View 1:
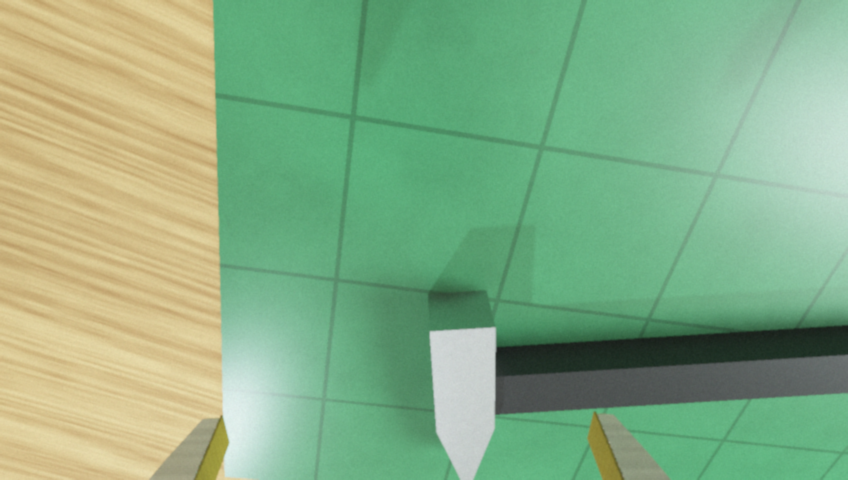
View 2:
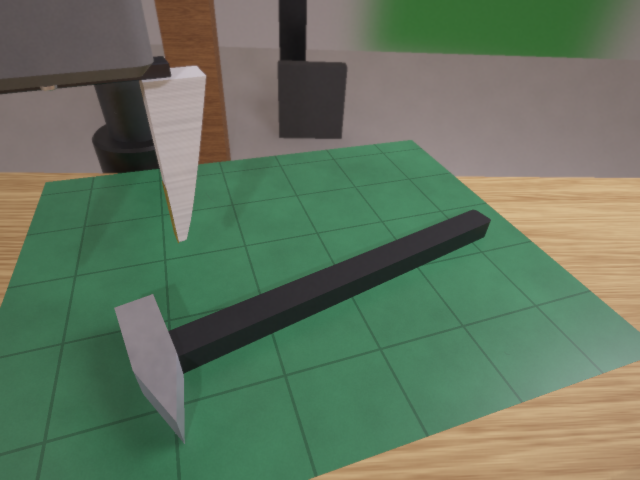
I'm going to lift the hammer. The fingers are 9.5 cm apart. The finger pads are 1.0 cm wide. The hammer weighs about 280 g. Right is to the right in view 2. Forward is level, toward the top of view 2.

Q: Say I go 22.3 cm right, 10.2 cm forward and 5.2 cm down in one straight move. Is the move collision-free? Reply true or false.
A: false
